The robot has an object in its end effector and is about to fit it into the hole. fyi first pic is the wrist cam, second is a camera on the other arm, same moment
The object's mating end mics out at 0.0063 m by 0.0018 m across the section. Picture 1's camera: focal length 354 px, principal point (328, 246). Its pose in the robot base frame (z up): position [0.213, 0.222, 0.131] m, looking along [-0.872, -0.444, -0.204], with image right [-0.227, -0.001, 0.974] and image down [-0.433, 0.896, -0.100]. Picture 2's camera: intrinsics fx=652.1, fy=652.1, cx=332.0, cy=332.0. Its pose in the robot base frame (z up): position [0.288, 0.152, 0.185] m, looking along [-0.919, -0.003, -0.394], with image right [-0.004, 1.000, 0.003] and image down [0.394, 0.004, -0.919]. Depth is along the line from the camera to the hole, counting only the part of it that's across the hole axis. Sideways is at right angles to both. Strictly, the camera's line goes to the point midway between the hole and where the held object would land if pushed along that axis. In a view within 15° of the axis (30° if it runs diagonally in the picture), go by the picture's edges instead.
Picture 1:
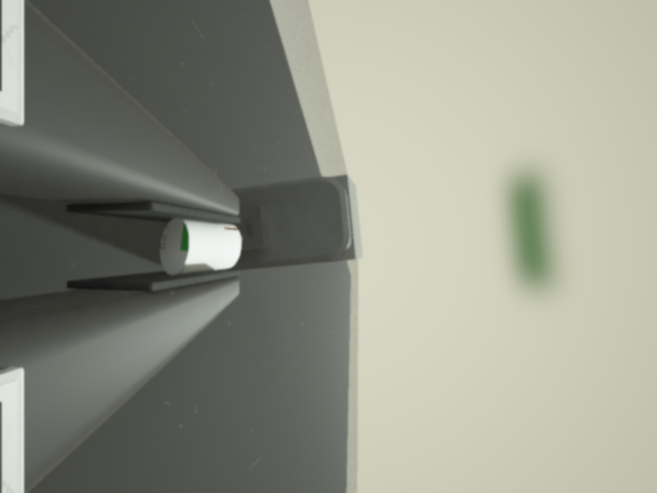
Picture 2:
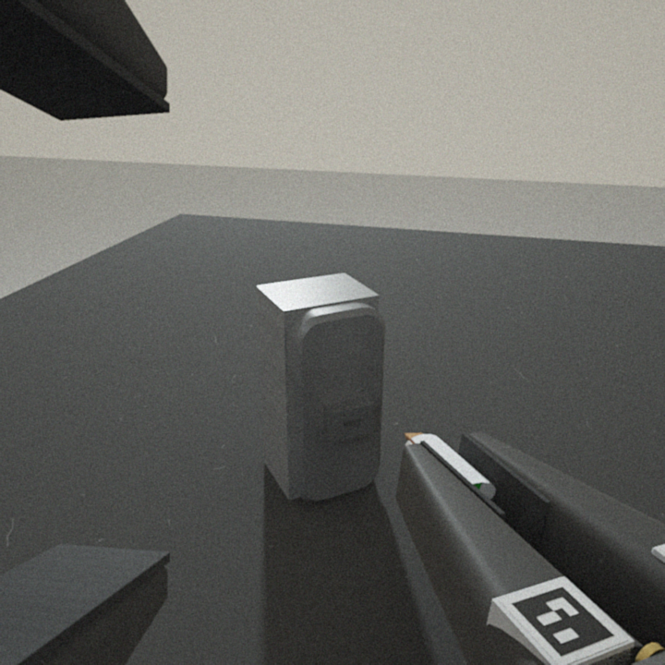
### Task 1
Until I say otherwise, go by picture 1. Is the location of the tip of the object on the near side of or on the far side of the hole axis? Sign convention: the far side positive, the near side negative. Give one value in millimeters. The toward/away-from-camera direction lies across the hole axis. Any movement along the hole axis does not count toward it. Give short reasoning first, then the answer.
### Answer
Picture 1: tip at (238, 246), hole at (248, 227)
Picture 2: tip at (412, 435), hole at (352, 423)
Let g be the gap along the axis, d the offset away from picture 1's camera, and s the offset downward in picture 1
s ≈ 6.5 mm
In picture 1 it looks 2.3 mm out along the axis: 0.42 g + 0.91 d - 0.05 s = 2.3
In picture 2 it looks 14.5 mm out along the axis: 0.65 g + 0.51 d + 0.56 s = 14.5
Solving: g = 22.6 mm, d = -7.6 mm
Final answer: -7.6
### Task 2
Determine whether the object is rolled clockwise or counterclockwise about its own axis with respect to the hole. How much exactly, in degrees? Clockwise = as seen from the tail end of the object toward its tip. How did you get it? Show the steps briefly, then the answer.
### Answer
Across its tip, its midline runs from (236, 256) to (239, 236)
Matched to the hole, that would run from (239, 256) to (237, 236)
So it's rolled about 14° clockwise
Final answer: 14° clockwise
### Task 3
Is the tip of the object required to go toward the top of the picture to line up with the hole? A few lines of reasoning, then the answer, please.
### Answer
Tip at (238, 246), hole at (248, 227)
Gap along the axis ≈ 22.6 mm
Pushed straight in, it lands at (266, 246)
Its miss has a component of 17.8 px toward the bottom of the picture
Scale that way ≈ 2.75 px/mm
Offset = 17.8 / 2.75 = 6.5 mm
Final answer: Yes
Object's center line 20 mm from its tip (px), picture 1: (200, 246)
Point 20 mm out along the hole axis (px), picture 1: (221, 223)
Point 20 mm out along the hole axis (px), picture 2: (383, 455)
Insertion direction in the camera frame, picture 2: [-0.43, -0.36, 0.83]
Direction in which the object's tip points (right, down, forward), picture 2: [-0.43, -0.36, 0.83]
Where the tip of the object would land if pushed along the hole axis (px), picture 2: (374, 400)
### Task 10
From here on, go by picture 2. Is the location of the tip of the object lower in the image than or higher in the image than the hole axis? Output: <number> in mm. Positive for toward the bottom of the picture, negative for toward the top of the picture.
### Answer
-10.0
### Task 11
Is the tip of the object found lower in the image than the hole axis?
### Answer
No
